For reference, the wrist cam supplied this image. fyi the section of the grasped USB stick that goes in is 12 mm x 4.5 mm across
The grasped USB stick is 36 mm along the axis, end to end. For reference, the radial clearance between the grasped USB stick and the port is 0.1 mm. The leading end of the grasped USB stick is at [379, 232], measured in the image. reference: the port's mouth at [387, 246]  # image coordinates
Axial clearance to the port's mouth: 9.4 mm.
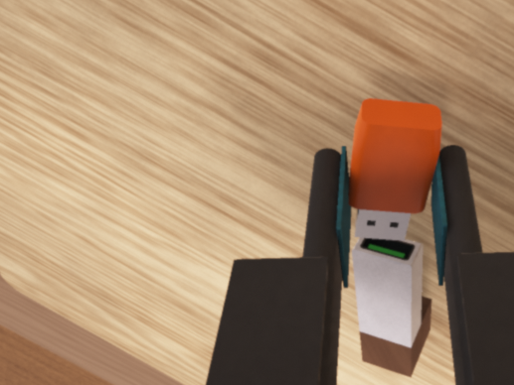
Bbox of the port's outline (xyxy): [361, 233, 413, 259]
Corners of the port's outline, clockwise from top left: [368, 233], [413, 246], [406, 259], [361, 246]
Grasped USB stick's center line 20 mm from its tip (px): [390, 172]
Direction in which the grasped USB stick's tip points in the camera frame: [-0.13, 0.66, 0.74]
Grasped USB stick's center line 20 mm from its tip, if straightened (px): [376, 168]
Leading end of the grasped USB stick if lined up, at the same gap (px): [386, 220]
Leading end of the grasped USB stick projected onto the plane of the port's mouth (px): [380, 258]
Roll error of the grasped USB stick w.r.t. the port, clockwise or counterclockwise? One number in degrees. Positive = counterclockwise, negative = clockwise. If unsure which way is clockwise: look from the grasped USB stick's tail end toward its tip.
+22
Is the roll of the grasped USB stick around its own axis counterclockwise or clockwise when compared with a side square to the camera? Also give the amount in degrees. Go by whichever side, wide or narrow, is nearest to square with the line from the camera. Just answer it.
8° counterclockwise
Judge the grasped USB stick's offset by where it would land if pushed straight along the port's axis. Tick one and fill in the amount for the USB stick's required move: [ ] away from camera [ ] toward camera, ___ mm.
Away from camera, 3.9 mm
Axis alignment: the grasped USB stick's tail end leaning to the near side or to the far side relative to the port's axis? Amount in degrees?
4° to the near side
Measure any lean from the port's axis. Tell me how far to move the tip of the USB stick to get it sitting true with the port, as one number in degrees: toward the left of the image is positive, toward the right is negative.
-9°
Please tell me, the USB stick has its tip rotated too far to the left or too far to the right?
Too far to the left.
